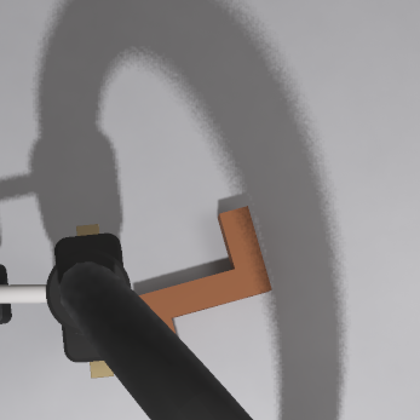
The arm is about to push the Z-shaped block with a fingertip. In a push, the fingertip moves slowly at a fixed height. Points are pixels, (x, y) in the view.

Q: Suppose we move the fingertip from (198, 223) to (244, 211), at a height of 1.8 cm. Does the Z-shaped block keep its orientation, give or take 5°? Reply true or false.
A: false

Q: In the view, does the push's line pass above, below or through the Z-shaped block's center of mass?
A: Above it

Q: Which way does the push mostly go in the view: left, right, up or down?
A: right
